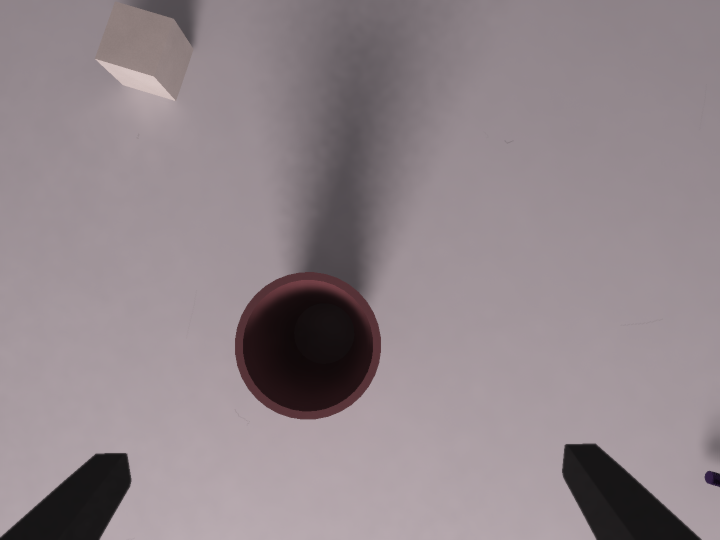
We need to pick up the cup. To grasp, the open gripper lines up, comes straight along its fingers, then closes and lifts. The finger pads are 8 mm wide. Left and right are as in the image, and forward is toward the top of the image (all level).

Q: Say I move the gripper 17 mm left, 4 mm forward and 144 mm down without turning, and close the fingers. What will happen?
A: It's held firmly, and lifts cleanly.

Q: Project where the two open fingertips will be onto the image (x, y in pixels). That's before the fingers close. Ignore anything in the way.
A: [227, 364] and [408, 361]

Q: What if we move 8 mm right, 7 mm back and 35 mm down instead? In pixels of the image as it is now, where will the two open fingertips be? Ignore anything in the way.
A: [218, 453] and [542, 447]

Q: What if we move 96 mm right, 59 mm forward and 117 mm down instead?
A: [480, 241] and [679, 237]

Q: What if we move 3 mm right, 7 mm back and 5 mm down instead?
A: [154, 493] and [571, 485]
